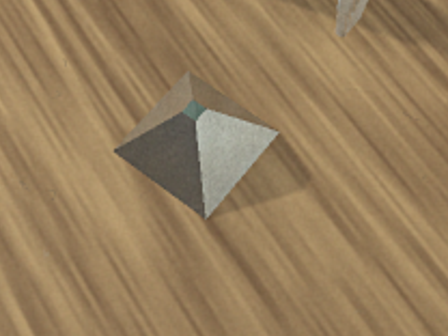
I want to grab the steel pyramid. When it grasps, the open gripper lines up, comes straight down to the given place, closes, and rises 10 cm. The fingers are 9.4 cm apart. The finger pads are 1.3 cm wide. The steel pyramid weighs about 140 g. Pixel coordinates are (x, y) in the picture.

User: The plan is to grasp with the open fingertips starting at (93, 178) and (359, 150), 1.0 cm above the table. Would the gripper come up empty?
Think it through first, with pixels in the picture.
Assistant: Way in: clear.
The fingers overlap it by 0.9 cm from their tips.
They meet a corner or a slope.
That's too steep for friction to hold.
Answer: Yes.
